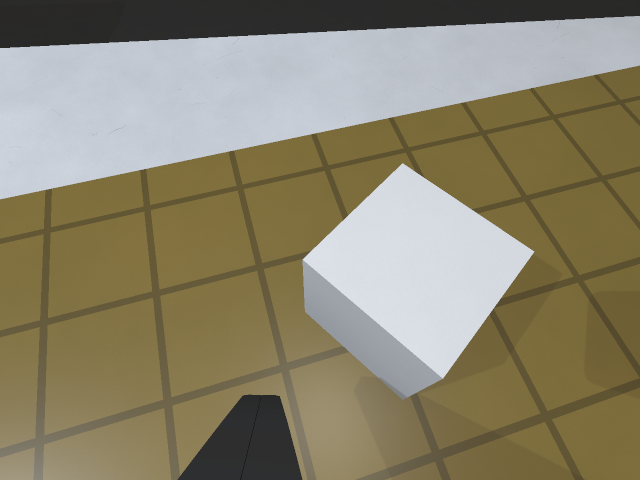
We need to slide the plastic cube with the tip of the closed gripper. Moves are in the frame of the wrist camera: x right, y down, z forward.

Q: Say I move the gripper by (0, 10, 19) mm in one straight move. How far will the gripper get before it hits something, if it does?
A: All the way

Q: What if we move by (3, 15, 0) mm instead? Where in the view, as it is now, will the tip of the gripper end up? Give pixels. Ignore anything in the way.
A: (271, 454)

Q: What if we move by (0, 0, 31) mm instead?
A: (274, 366)

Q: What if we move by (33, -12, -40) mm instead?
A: (409, 428)
